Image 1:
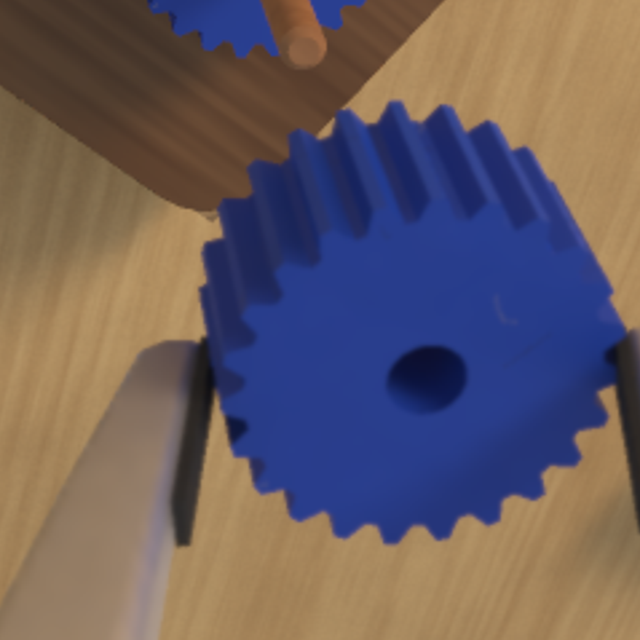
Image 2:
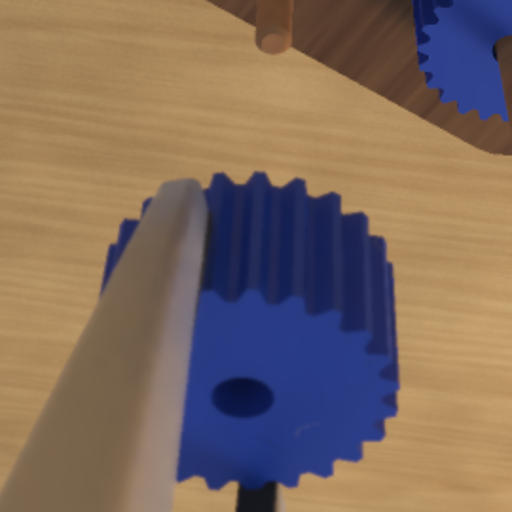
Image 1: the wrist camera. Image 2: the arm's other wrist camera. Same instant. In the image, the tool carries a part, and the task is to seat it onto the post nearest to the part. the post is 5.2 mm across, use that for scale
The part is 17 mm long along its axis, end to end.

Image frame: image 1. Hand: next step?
Move the part 1.7 mm towards the camera. Then slide it straight on.
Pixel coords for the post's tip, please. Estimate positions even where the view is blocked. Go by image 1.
[304, 51]
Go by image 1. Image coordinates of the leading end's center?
[387, 270]
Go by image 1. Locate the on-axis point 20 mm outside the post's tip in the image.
[336, 134]
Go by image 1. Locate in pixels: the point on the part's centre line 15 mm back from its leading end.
[422, 366]
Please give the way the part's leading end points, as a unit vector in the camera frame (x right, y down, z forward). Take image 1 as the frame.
[-0.21, -0.45, 0.87]
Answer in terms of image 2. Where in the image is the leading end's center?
[250, 277]
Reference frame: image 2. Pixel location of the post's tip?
[273, 44]
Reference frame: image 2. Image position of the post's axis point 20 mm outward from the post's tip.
[269, 138]
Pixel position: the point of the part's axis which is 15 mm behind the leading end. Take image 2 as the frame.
[243, 383]
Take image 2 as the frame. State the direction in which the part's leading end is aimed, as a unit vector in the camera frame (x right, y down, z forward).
[-0.02, -0.60, 0.80]
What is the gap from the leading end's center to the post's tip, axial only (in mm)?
43.2 mm
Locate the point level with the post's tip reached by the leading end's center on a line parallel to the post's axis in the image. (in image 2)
[262, 48]
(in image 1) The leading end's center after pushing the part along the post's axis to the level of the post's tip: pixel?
[308, 64]
